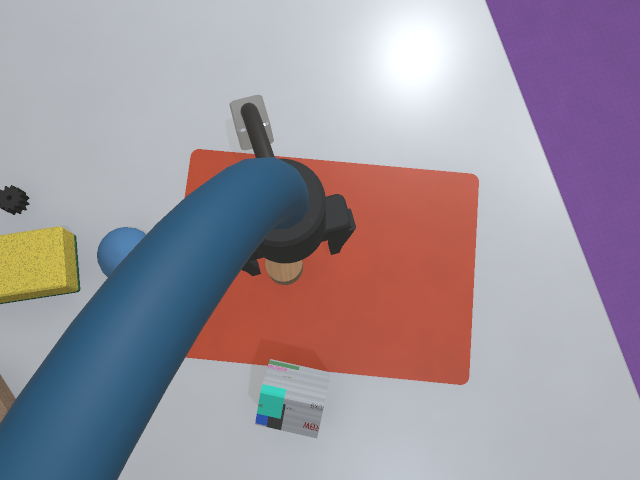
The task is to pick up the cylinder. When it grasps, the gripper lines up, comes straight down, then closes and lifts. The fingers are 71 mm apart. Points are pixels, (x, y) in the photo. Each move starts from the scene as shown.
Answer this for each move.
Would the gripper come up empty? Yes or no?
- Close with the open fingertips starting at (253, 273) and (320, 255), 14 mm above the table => No
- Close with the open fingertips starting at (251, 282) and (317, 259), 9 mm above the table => No
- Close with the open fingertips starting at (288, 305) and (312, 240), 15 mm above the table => Yes
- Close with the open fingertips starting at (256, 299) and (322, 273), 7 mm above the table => Yes
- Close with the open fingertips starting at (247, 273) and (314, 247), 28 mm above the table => Yes
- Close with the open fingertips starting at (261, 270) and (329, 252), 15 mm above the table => No
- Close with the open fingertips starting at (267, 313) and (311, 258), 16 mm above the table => Yes
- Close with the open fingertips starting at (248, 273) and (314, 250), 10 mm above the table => No
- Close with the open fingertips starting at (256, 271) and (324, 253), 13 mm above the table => No
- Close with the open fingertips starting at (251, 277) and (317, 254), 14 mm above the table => No
